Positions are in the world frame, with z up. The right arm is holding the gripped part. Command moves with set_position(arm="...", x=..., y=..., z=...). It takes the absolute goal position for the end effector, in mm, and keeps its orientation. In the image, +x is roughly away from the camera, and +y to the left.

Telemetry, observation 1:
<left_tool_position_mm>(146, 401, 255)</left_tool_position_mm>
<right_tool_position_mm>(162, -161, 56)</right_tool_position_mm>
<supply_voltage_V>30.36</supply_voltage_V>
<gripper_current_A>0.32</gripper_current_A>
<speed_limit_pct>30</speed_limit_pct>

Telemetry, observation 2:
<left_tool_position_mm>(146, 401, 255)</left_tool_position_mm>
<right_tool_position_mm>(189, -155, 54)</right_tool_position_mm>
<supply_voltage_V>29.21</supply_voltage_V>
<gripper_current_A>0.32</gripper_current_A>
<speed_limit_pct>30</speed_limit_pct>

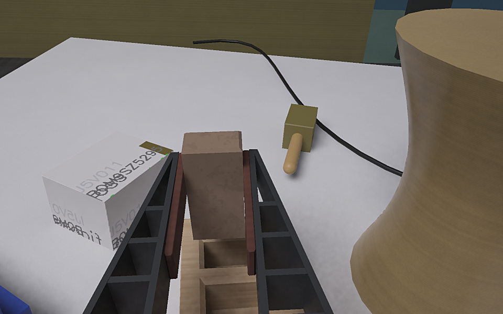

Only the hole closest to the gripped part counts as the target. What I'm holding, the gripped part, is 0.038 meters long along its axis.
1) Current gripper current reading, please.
0.32 A
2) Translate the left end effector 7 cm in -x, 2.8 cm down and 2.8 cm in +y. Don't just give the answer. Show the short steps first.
Now at (146, 401, 255)
Move by (-70, 28, -28)
x: 146 - 70 = 76
y: 401 + 28 = 429
z: 255 - 28 = 227
Answer: set_position(arm="left", x=76, y=429, z=227)
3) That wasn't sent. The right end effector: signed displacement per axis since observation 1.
(27, 6, -2)
